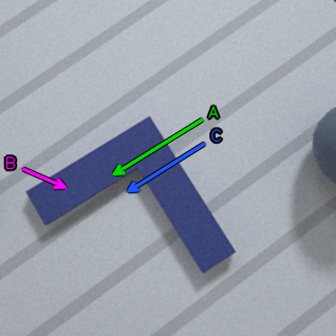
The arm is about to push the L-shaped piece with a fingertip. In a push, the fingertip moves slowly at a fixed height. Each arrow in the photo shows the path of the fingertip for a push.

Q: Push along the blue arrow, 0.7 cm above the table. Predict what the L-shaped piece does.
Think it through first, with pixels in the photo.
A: The push goes from [203, 144] to [129, 190].
In the photo, it goes mostly left.
The center of mass is at [137, 187].
The push's line passes through the center of mass.
Pushing left, through the center of mass, slides it with almost no turn.
Answer: It slides along with almost no turn.
